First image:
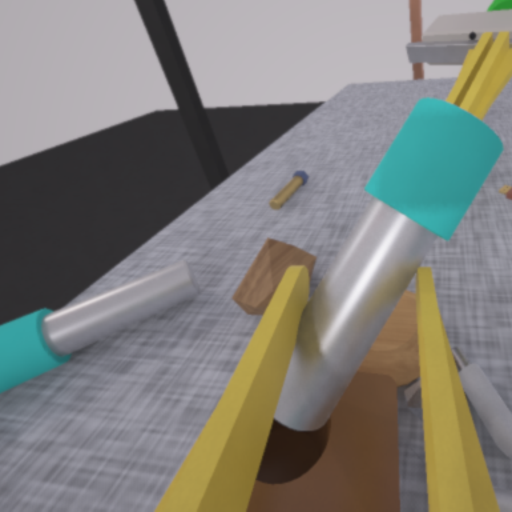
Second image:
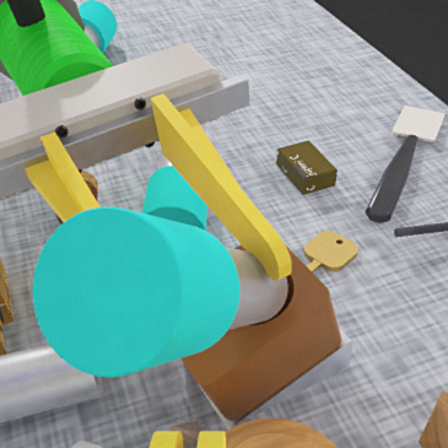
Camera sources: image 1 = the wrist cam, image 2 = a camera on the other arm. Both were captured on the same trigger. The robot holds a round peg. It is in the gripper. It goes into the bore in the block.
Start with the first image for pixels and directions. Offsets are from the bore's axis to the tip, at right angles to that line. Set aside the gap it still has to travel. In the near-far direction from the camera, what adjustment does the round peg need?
Move it nearer the camera.

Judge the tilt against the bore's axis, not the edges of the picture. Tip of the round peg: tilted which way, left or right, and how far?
24.2° to the left

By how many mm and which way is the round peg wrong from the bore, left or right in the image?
1.5 mm right

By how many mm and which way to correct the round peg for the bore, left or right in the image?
1.5 mm left

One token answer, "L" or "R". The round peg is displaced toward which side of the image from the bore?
R

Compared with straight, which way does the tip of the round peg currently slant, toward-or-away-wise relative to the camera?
Toward the camera

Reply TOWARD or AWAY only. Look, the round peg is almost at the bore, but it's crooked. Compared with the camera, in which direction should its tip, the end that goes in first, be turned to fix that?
AWAY

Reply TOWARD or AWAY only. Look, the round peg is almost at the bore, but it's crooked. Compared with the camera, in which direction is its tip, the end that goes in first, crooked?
TOWARD
